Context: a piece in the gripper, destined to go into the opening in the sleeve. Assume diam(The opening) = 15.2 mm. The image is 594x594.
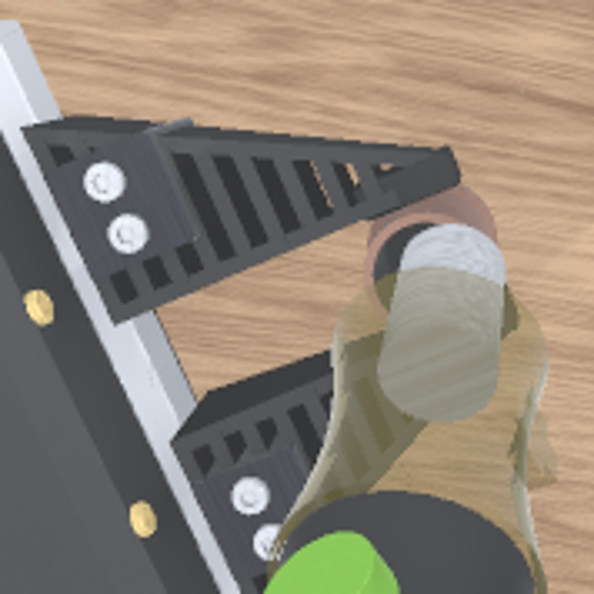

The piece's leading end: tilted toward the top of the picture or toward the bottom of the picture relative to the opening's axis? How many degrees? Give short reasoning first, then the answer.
Leading end at (453, 267)
50 mm back along its center line: (414, 525)
If it were straight, that would be at (443, 377)
The difference has a component of 158.5 px toward the bottom of the picture
At about 9.78 px/mm, that's 158.5 / 9.78 = 16.2 mm
Its tail end leans asin(16.2 / 50) = 19° that way, so its leading end points toward the top of the picture
Answer: 19° up
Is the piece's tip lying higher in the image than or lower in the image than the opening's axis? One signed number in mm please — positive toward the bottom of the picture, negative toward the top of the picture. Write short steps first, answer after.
Leading end at (453, 267), opening at (426, 275)
Gap along the axis ≈ 2.3 mm
Pushed straight in, it lands at (453, 263)
Its miss has a component of 12.3 px toward the top of the picture
Scale that way ≈ 6.99 px/mm
Offset = 12.3 / 6.99 = 1.8 mm
Answer: -1.8
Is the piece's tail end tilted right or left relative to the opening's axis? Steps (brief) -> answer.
Leading end at (453, 267)
50 mm back along its center line: (414, 525)
If it were straight, that would be at (443, 377)
The difference has a component of 29.0 px left
At about 10.36 px/mm, that's 29.0 / 10.36 = 2.8 mm
Its tail end leans asin(2.8 / 50) = 3° that way, so its leading end points right
Answer: left
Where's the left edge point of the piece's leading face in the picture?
(404, 265)
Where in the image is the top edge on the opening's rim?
(427, 222)
